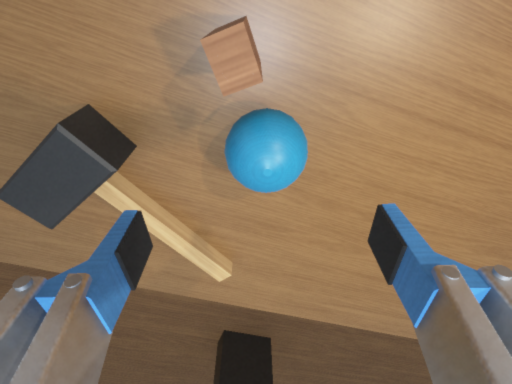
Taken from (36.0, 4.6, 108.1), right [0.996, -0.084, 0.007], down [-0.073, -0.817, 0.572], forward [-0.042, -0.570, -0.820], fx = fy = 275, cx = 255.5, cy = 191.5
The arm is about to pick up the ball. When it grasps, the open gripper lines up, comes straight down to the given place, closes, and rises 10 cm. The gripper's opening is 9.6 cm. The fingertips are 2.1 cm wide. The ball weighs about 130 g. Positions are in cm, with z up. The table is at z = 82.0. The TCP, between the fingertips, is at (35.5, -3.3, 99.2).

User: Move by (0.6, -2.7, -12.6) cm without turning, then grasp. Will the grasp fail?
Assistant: No.

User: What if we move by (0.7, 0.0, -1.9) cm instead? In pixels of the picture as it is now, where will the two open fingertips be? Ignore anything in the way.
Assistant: (174, 201) and (373, 196)

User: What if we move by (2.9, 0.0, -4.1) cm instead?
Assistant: (223, 174) and (400, 169)
